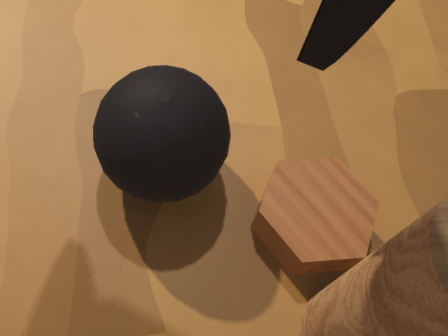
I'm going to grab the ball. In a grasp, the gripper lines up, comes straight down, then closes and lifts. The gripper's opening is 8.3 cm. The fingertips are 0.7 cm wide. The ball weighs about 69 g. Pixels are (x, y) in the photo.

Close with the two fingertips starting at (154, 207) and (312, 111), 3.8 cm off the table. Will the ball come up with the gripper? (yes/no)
no
